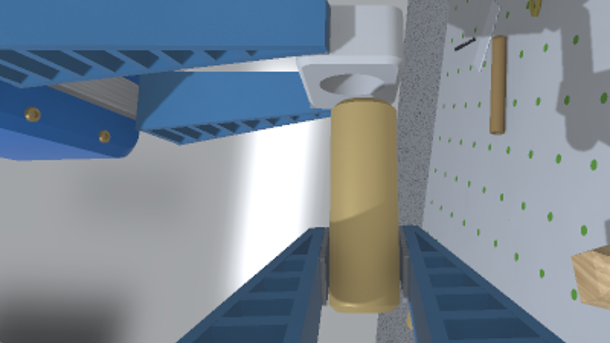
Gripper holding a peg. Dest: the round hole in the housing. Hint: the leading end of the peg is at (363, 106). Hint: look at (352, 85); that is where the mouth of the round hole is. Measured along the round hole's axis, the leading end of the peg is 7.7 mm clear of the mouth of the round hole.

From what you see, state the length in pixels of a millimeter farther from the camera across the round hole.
1.0
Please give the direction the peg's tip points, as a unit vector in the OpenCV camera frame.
[-0.01, -0.98, 0.20]
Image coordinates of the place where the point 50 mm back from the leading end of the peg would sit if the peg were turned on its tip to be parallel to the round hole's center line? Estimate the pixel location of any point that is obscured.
(366, 263)
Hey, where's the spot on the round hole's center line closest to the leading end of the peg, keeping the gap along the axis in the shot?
(352, 107)
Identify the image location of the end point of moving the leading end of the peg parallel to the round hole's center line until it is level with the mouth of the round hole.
(363, 83)
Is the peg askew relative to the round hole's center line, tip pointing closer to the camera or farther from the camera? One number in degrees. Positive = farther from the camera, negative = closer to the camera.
+2
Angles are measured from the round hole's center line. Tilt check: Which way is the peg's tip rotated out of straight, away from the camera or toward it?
The tip is rotated 2° away from the camera.
